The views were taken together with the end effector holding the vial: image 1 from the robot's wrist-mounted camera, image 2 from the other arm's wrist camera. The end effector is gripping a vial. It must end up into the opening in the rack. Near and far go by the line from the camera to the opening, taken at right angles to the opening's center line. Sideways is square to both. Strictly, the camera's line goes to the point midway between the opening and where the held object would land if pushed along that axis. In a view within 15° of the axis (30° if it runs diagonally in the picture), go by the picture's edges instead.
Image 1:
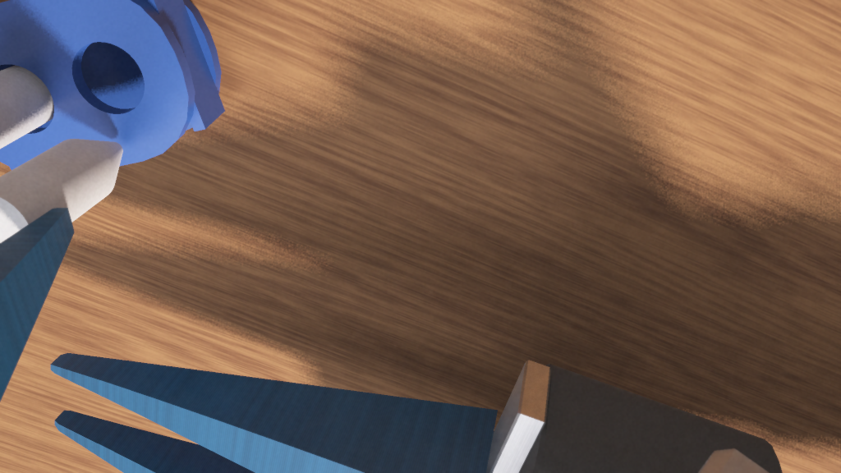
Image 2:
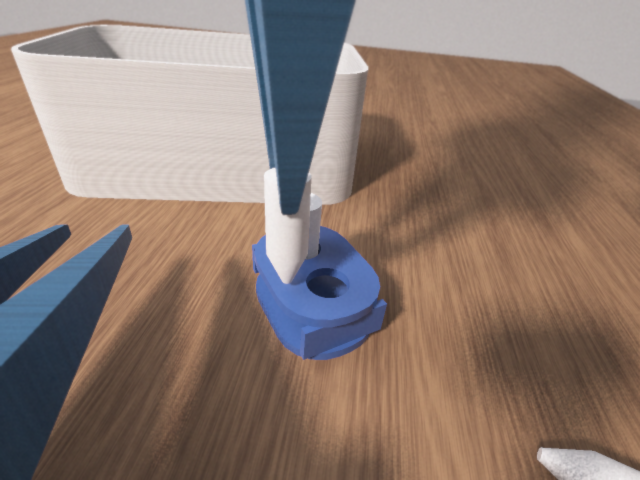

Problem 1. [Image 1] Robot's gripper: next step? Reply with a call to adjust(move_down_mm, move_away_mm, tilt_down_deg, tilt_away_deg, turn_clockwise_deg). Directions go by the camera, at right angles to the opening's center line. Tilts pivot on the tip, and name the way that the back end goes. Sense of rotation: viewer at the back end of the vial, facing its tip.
adjust(-13.7, -8.3, 2, -3, 0)
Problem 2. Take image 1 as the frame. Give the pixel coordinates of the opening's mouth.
(108, 78)
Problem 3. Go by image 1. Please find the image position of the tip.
(115, 149)
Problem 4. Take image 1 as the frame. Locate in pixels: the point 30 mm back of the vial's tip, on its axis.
(35, 201)
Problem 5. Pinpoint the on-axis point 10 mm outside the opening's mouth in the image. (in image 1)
(86, 91)
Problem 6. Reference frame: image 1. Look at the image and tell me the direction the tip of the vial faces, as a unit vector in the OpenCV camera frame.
[0.13, -0.47, 0.88]
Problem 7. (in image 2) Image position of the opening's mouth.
(327, 282)
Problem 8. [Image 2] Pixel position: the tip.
(287, 280)
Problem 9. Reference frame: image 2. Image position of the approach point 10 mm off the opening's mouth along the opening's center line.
(330, 262)
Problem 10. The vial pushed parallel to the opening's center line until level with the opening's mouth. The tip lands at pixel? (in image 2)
(286, 287)
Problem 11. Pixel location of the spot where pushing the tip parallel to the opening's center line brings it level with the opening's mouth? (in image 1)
(122, 144)
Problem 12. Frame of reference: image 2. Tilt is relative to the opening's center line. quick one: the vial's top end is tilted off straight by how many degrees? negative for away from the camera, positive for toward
-4°
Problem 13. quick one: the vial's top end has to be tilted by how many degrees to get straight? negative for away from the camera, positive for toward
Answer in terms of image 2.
+4°
